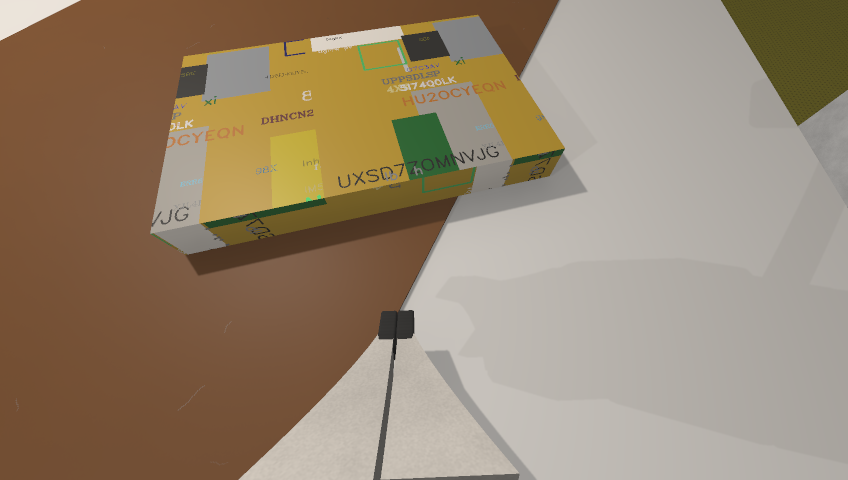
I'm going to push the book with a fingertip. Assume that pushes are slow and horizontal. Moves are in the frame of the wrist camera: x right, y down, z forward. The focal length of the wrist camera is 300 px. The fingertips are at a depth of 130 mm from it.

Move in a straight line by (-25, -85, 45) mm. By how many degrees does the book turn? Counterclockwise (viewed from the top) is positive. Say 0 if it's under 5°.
0
